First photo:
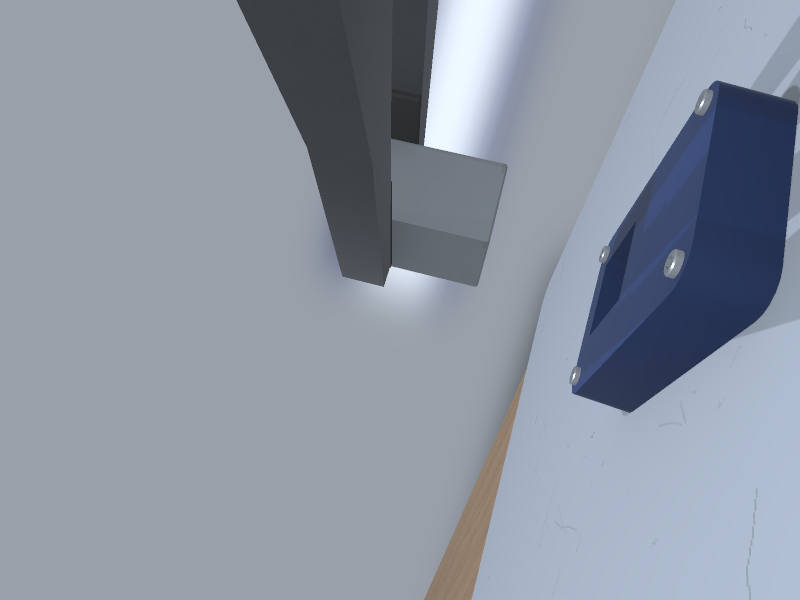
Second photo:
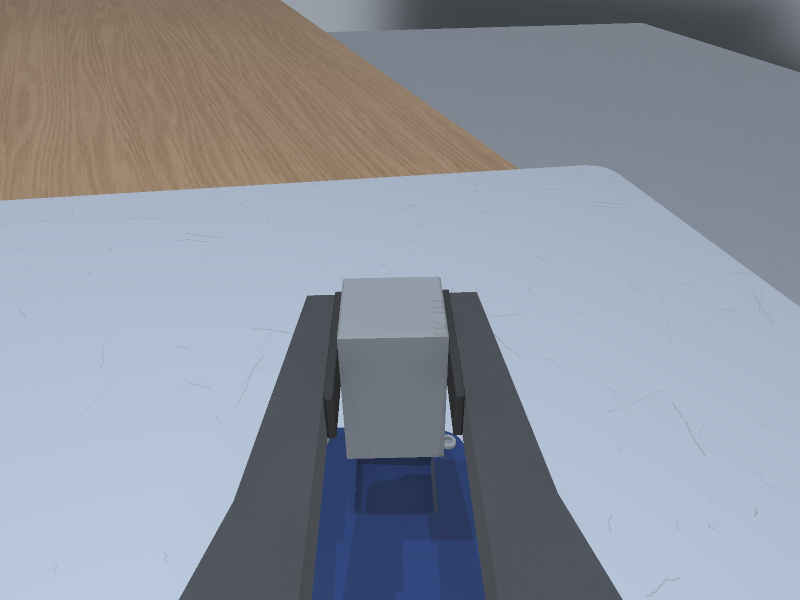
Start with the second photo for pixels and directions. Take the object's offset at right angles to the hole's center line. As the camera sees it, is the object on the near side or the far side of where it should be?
the near side
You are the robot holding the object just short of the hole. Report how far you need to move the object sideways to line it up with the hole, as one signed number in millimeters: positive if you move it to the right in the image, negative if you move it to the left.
+2 mm
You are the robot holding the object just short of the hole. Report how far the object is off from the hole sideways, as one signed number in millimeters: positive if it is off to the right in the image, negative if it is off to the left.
-2 mm
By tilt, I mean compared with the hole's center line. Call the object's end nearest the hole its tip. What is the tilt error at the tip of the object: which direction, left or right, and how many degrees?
Right, 4°
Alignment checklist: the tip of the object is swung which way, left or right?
right
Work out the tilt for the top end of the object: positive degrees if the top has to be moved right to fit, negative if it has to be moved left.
+4°
